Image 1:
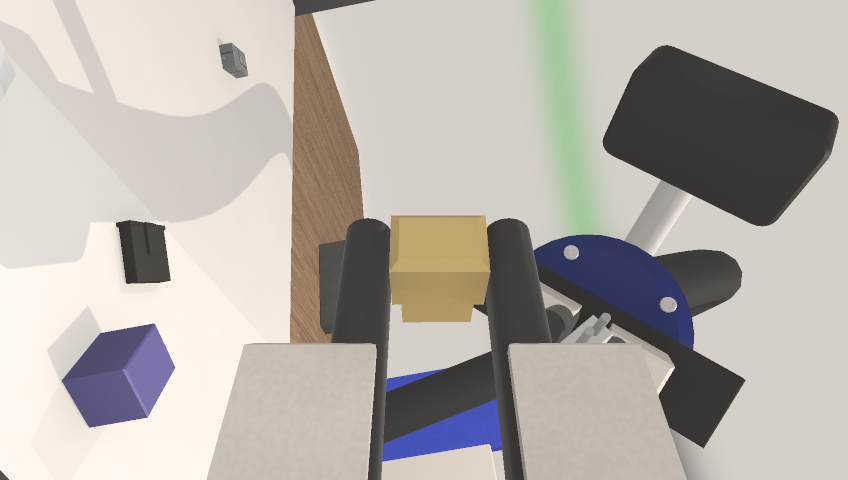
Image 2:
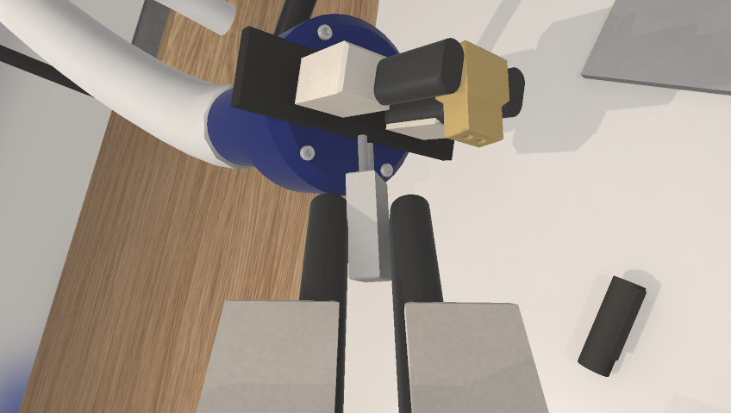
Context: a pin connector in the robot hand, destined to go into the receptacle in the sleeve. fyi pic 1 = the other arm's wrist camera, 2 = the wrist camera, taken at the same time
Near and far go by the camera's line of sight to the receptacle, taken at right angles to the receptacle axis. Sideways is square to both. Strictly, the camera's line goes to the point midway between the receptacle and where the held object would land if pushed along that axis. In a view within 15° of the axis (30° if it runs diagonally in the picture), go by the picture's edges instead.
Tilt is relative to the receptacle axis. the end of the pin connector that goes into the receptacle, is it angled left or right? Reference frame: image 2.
left
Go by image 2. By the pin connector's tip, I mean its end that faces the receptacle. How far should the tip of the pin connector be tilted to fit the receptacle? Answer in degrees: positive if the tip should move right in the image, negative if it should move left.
+3.0°
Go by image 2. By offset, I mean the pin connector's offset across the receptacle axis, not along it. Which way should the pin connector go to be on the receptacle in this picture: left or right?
right
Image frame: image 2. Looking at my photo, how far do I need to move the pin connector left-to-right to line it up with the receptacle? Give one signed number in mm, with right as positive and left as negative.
+25.3 mm
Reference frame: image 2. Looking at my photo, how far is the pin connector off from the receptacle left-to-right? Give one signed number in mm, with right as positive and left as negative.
-25.3 mm
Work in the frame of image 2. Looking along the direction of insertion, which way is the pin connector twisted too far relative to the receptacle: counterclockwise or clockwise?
clockwise
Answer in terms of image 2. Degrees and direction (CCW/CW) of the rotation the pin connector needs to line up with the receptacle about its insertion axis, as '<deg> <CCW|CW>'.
38.0 CCW
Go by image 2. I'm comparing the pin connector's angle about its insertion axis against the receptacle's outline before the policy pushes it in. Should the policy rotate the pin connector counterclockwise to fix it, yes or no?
Yes.
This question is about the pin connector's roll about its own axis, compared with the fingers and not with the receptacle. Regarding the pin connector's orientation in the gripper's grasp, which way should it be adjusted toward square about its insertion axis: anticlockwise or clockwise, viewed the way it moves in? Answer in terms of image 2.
Clockwise
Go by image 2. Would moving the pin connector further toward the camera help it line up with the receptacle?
No
